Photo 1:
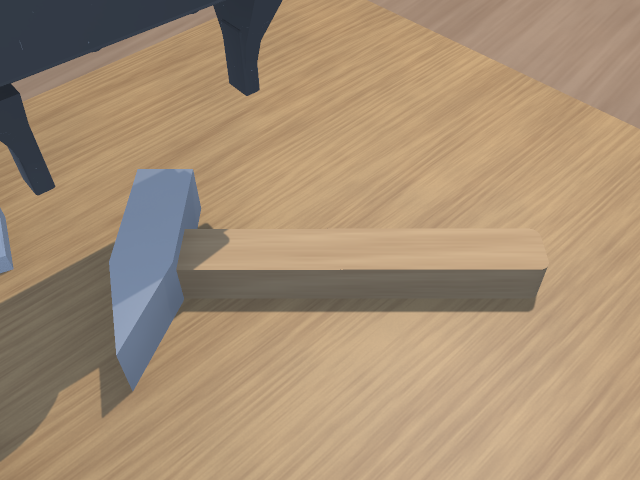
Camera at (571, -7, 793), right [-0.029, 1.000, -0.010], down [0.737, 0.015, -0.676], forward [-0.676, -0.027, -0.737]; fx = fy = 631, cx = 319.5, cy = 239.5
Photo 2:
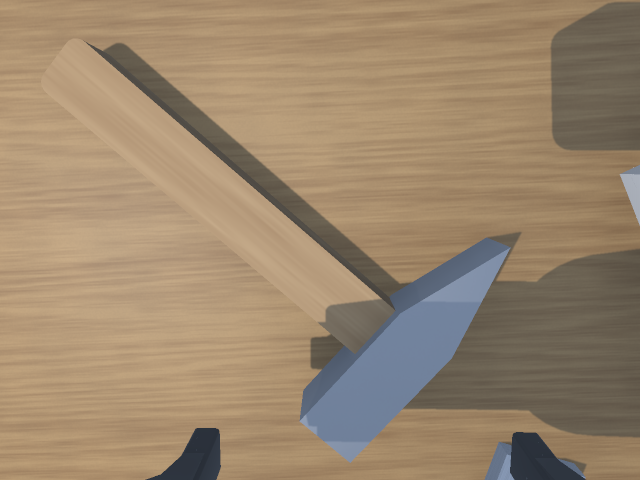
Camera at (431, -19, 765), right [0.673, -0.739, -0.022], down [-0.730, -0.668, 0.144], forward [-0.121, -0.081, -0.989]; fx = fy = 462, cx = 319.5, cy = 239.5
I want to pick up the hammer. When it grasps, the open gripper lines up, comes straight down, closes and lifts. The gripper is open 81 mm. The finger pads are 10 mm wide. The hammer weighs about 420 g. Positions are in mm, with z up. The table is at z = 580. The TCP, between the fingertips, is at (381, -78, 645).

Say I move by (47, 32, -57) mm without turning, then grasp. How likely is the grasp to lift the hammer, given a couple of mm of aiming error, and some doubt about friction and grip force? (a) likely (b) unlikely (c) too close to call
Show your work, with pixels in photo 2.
Open fingertips: (269, 226) and (481, 227)
Their height above the table: 9 mm
Way in: a finger hits the hammer at (506, 249).
Answer: b

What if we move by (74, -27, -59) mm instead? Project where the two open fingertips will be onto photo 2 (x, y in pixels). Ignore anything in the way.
(429, 275) and (638, 276)

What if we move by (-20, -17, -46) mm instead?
(249, 441) and (459, 444)

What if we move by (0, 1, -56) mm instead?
(252, 365) and (455, 367)

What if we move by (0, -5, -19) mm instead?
(245, 422) and (497, 426)
